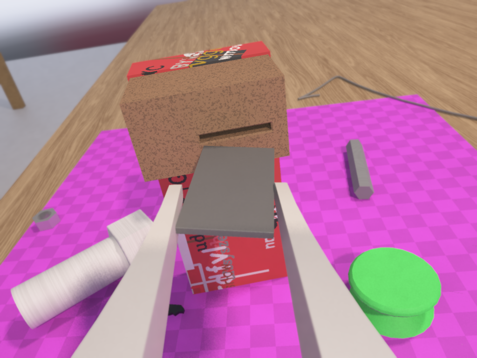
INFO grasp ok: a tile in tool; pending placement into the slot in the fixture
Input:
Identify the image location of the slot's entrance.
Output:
(235, 133)
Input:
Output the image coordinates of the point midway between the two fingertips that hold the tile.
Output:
(228, 189)
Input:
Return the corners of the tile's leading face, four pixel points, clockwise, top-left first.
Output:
(203, 145), (274, 147), (274, 153), (204, 150)
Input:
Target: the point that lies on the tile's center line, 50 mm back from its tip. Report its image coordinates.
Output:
(225, 224)
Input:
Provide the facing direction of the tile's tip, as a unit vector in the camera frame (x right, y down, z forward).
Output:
[0.08, -0.53, 0.84]
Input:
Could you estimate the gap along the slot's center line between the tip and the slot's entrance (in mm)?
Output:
3 mm
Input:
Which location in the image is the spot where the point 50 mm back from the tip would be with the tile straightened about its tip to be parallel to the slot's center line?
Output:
(259, 223)
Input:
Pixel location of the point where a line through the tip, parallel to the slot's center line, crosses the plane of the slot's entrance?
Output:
(238, 145)
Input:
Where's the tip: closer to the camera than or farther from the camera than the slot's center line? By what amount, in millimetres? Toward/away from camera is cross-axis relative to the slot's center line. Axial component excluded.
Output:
farther, 6 mm
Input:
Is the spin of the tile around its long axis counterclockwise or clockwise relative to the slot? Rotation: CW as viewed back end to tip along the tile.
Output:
clockwise
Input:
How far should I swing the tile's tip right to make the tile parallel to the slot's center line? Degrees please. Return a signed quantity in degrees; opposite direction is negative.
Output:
-12
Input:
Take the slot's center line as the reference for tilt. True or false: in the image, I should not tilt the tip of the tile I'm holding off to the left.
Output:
False
